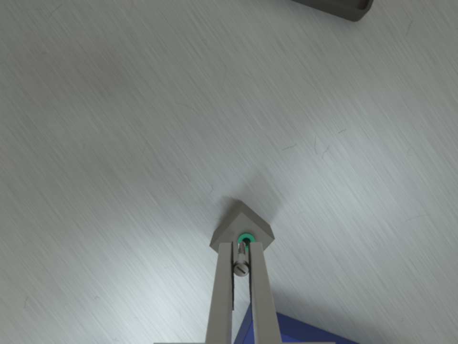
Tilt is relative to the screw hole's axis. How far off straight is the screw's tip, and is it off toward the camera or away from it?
6°, toward the camera
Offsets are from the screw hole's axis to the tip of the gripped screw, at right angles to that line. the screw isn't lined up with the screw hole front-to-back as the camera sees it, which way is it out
forward, toward the camera
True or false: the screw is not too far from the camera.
True
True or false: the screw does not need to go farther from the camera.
False
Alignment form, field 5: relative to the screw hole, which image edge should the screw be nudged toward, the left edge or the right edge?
Right edge
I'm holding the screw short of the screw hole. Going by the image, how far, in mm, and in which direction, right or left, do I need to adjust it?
2.7 mm, right
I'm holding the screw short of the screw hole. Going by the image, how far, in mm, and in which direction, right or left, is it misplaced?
2.7 mm, left
